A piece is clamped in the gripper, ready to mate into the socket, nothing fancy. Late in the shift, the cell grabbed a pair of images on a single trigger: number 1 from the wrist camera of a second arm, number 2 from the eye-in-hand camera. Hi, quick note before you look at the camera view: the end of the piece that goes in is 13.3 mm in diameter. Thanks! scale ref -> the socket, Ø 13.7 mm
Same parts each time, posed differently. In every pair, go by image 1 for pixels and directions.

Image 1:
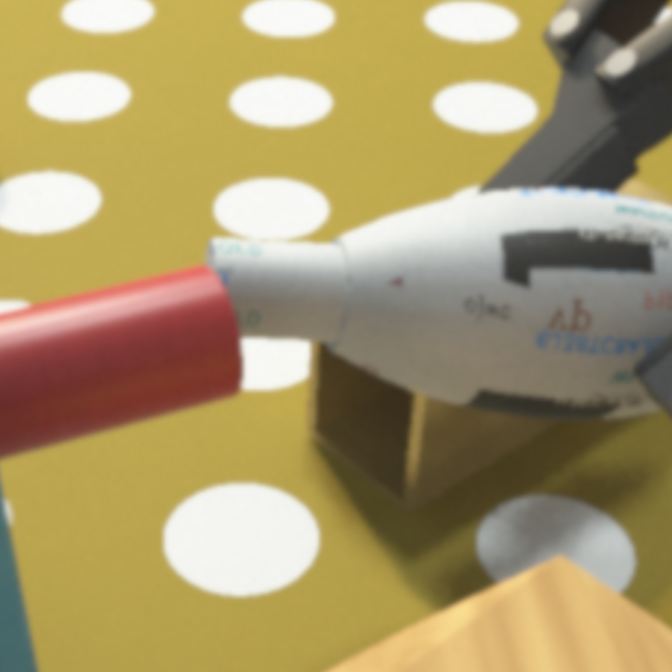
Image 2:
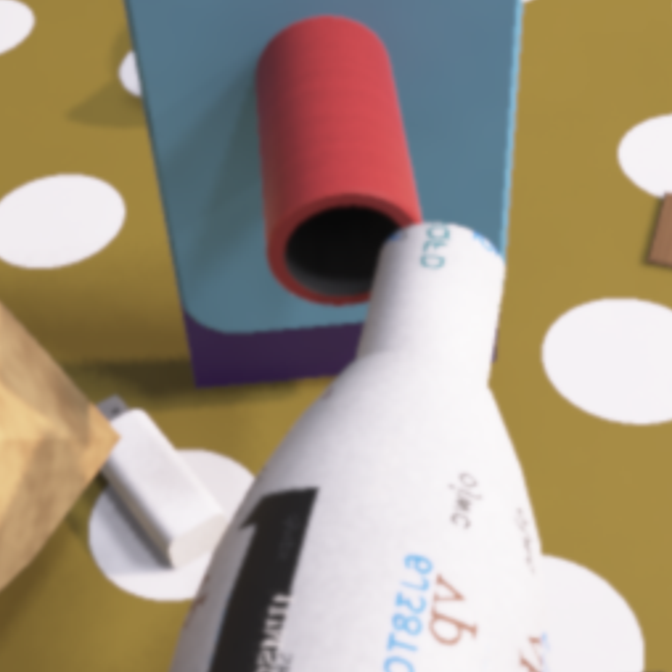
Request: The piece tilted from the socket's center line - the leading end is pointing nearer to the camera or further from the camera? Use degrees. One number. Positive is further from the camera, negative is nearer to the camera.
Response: 9
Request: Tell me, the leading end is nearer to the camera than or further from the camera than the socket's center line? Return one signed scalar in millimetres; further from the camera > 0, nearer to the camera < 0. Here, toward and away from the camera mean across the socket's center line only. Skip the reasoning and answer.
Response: 8.4
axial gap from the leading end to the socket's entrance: 2.6 mm

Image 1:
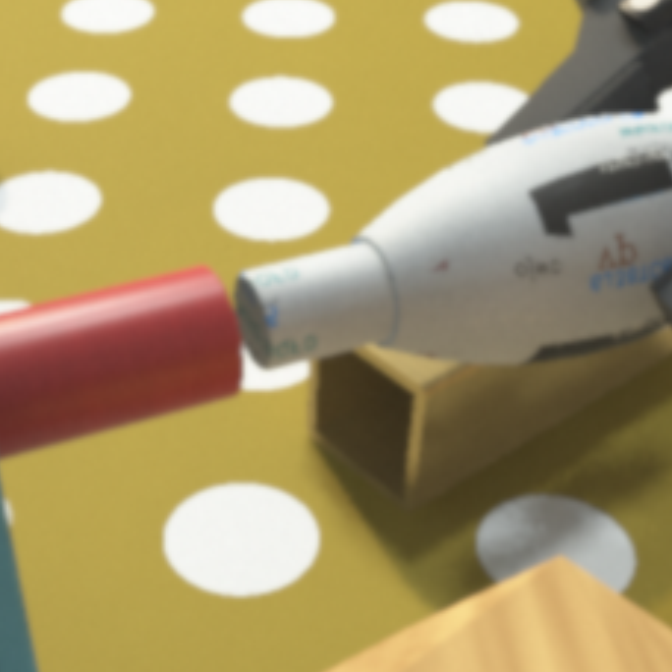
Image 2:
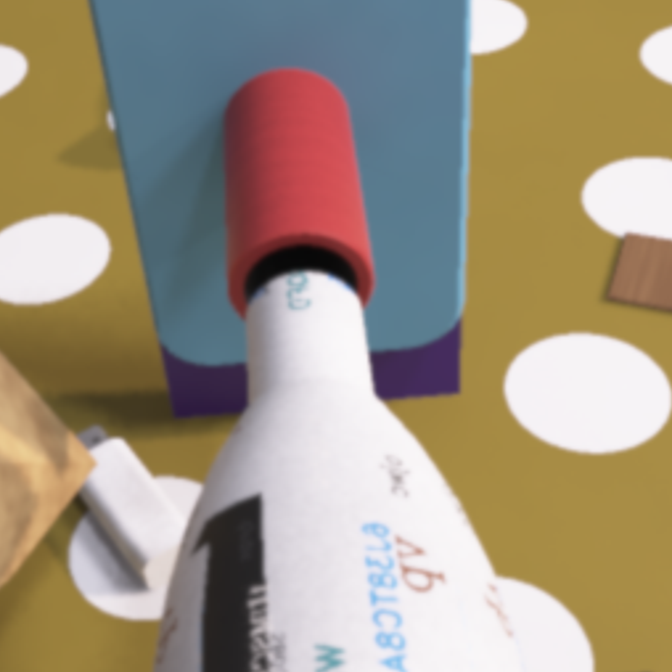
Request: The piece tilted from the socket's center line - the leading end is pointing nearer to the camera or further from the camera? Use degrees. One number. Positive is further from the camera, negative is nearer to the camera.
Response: 0
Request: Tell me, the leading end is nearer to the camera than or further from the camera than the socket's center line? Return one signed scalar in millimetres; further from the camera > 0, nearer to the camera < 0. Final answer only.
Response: 0.0
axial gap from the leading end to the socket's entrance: 4.5 mm

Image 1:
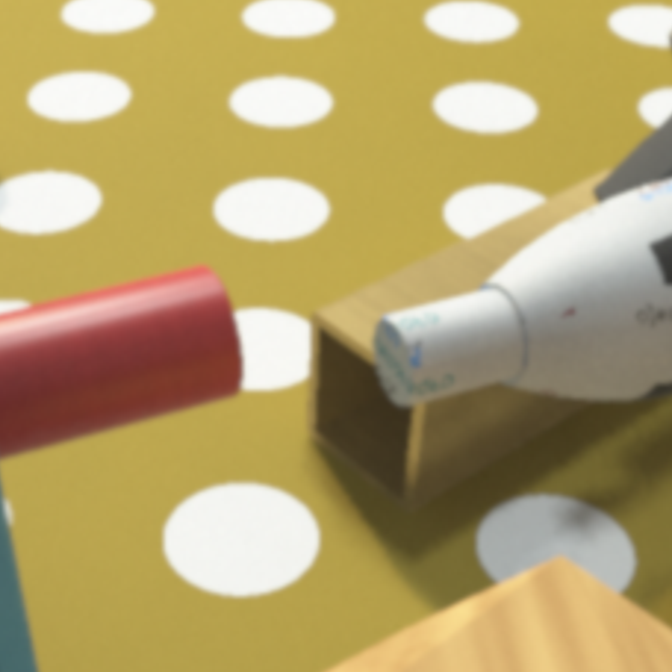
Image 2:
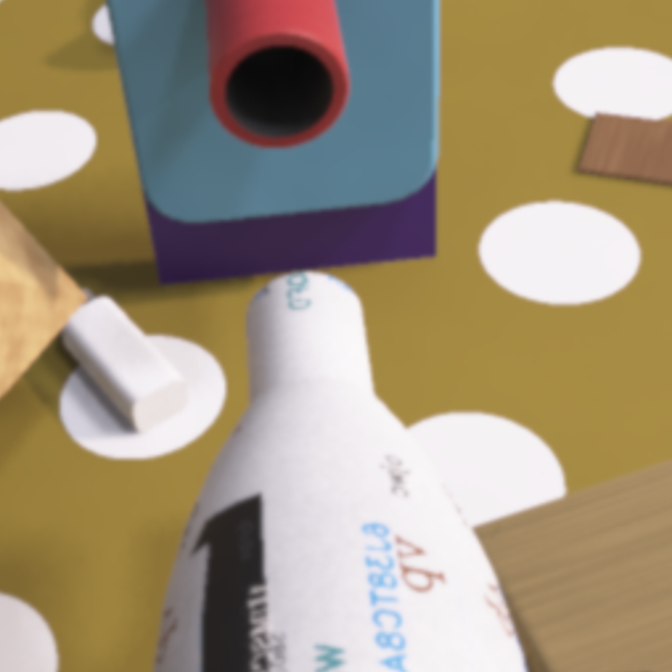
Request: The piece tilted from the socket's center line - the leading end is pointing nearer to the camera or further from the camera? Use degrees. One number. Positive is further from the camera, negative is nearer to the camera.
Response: 1
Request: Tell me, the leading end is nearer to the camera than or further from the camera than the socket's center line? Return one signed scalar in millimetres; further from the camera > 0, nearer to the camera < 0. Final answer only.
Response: 8.5
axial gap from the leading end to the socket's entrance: 26.5 mm
